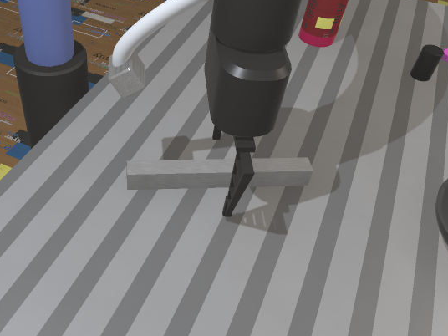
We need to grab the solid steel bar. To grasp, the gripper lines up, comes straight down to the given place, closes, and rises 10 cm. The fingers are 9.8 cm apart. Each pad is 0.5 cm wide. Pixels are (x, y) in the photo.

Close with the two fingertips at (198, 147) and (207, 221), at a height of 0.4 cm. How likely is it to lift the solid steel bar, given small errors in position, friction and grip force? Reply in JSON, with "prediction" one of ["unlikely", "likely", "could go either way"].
{"prediction": "likely"}
